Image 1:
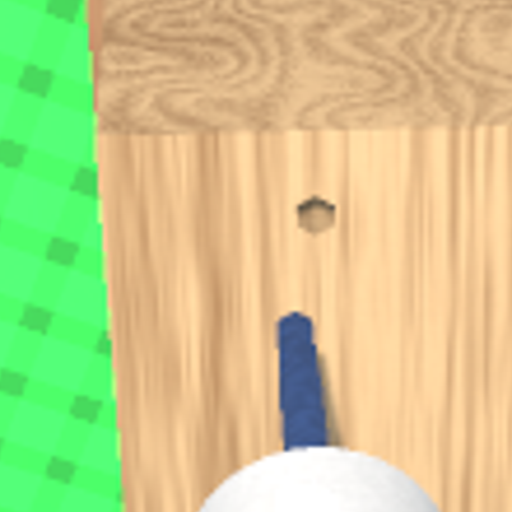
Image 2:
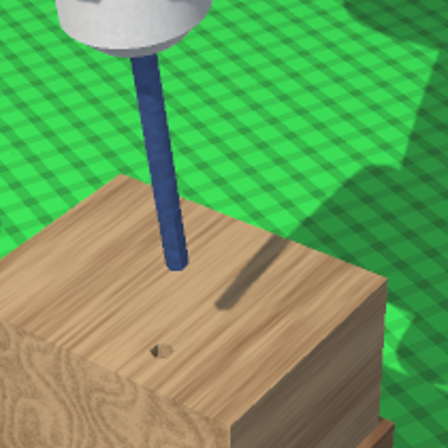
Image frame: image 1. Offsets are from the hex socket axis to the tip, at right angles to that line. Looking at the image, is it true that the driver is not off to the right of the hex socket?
Yes
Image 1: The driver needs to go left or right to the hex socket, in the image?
Right
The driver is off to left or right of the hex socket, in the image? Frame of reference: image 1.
Left
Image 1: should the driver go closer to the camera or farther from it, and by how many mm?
closer to the camera, 2.2 mm
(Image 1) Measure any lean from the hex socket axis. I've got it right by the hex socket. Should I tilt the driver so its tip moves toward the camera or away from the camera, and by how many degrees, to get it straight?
Tip toward the camera, 5.7°
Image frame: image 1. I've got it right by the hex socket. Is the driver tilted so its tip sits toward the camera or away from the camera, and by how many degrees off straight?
Tip away from the camera, 5.7°
